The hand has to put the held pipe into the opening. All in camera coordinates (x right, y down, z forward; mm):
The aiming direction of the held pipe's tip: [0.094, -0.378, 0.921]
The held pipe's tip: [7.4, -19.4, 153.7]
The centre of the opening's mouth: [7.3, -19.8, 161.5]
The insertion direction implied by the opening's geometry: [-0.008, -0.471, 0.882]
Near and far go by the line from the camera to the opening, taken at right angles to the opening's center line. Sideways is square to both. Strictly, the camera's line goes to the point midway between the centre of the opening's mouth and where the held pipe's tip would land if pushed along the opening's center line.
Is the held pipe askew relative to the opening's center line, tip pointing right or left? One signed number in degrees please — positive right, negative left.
5
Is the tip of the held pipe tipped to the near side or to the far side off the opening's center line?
Far side
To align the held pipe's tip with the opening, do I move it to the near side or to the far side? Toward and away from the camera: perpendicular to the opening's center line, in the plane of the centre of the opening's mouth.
Far side
